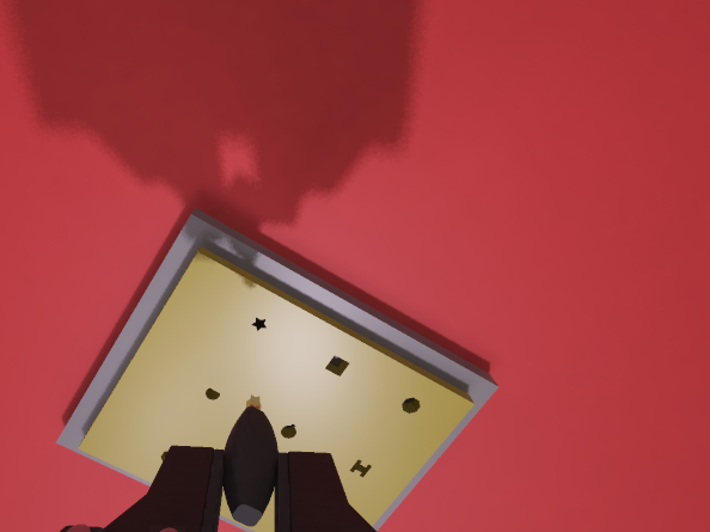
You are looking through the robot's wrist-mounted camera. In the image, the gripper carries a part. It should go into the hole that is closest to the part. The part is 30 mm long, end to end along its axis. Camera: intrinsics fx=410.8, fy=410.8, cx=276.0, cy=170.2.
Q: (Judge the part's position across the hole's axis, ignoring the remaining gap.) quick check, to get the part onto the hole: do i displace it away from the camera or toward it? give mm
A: toward the camera, 5 mm
